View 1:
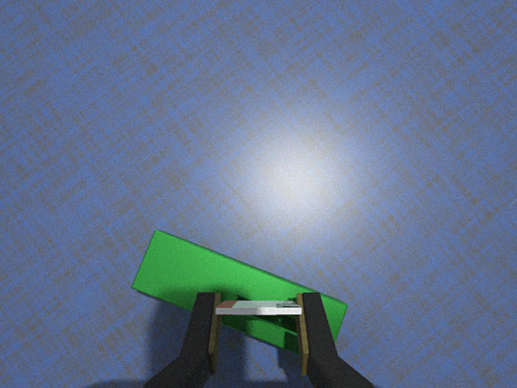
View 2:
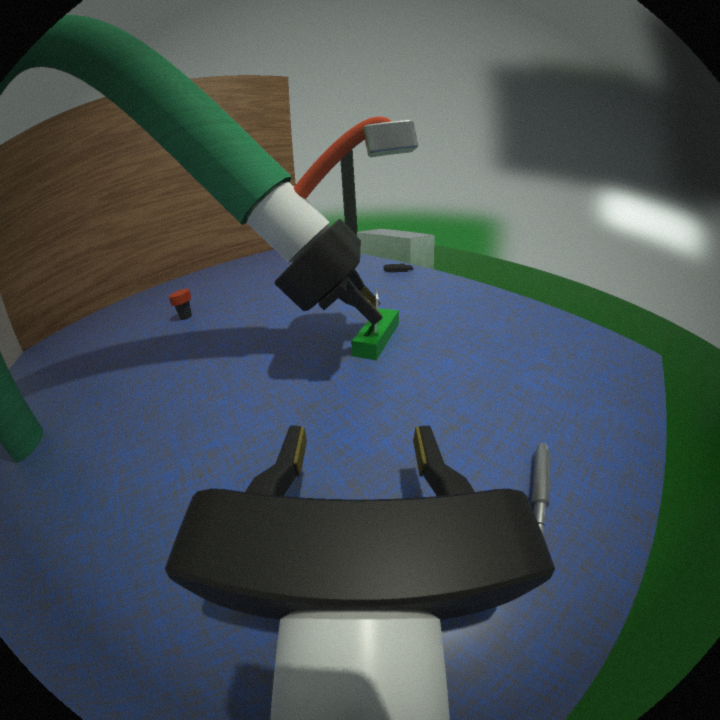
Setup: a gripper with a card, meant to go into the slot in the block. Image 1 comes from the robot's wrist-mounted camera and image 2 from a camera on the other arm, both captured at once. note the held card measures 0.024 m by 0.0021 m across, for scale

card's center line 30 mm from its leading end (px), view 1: (258, 310)
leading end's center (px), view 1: (258, 303)
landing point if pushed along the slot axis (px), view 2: (375, 327)
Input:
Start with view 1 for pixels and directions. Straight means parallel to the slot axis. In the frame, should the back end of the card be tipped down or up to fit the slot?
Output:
down
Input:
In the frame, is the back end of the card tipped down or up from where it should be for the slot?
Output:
up
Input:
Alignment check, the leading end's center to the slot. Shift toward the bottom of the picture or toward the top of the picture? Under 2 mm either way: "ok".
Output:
down
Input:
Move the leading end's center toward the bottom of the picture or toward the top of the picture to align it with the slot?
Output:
down
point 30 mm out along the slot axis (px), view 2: (369, 298)
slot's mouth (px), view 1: (269, 316)
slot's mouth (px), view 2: (370, 329)
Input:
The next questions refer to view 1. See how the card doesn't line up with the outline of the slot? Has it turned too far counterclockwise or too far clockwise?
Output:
counterclockwise
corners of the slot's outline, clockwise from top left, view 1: (237, 296), (306, 324), (302, 335), (233, 308)
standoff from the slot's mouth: 0.2 mm
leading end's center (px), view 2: (375, 326)
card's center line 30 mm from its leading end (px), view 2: (376, 296)
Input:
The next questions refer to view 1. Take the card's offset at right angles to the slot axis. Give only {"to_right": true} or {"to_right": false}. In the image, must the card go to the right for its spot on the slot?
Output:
{"to_right": true}
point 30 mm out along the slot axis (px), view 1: (272, 333)
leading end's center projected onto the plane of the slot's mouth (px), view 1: (258, 303)
